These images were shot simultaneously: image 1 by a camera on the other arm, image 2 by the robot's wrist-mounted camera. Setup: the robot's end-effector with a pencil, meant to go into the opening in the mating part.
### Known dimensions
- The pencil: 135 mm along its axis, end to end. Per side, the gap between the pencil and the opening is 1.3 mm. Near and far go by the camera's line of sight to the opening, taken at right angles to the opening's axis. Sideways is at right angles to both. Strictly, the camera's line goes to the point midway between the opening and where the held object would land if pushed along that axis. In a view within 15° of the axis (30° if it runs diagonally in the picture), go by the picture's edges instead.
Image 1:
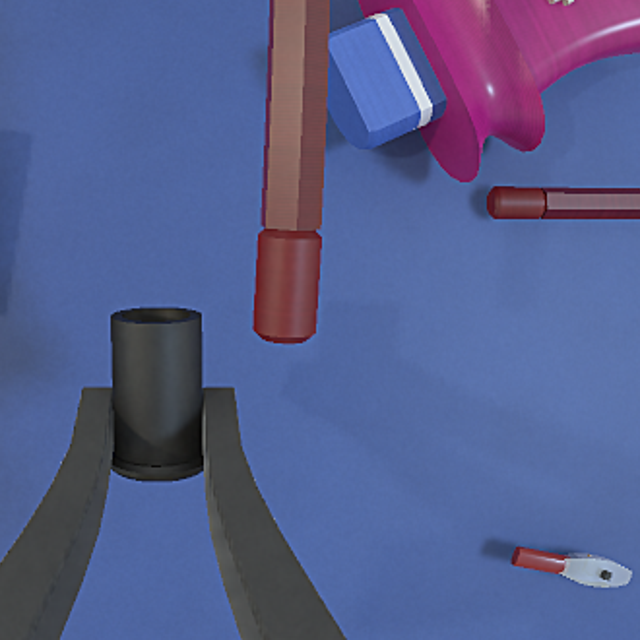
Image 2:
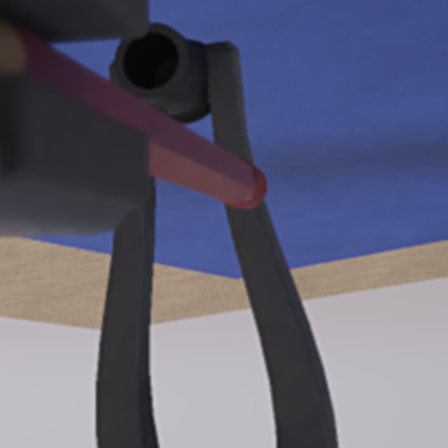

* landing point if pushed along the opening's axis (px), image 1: (283, 349)
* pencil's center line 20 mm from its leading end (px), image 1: (293, 172)
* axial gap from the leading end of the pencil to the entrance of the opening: 1.4 mm
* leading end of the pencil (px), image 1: (283, 338)
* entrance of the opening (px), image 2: (150, 60)
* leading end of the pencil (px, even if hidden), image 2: (245, 186)
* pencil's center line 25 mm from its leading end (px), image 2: (220, 175)
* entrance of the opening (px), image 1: (156, 315)
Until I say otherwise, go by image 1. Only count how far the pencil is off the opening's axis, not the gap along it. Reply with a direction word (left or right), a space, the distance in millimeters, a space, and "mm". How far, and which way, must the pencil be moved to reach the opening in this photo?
left 17.0 mm
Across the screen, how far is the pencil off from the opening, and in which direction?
17.0 mm to the right
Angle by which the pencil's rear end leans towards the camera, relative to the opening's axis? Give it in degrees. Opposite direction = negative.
1
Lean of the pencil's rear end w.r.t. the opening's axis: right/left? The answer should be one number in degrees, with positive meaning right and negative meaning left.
3
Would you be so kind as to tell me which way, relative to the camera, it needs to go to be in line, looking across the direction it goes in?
Away from the camera
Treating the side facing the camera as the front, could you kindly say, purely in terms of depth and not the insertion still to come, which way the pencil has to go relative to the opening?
Toward the back
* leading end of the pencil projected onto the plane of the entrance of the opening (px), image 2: (247, 187)
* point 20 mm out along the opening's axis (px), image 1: (154, 182)
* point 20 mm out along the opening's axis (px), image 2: (115, 38)
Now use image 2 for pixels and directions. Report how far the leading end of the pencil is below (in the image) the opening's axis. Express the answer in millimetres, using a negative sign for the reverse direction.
11.2
